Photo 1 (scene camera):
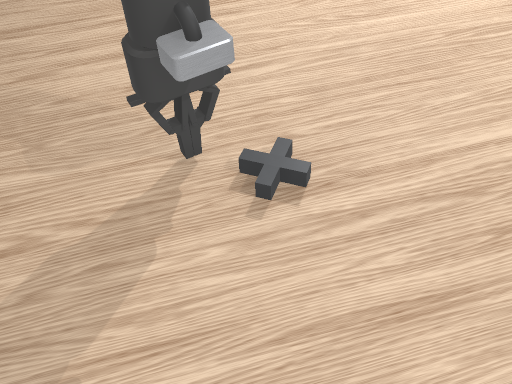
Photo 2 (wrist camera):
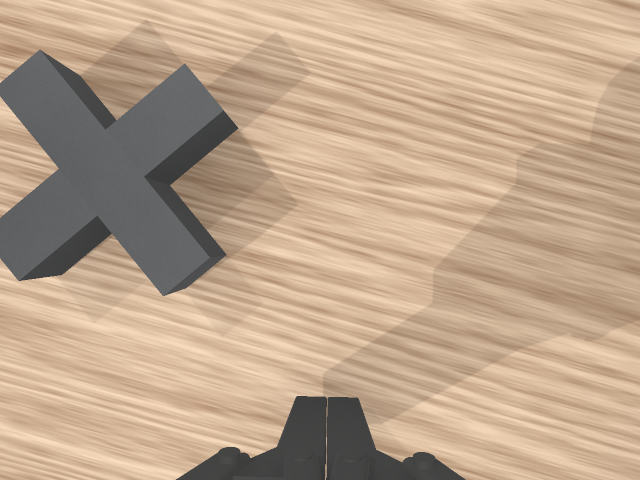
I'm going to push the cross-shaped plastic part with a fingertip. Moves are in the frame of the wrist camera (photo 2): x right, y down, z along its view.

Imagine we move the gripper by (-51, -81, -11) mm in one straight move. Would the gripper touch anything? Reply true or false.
true

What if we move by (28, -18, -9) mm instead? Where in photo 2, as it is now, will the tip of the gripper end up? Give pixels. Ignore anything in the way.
(424, 373)
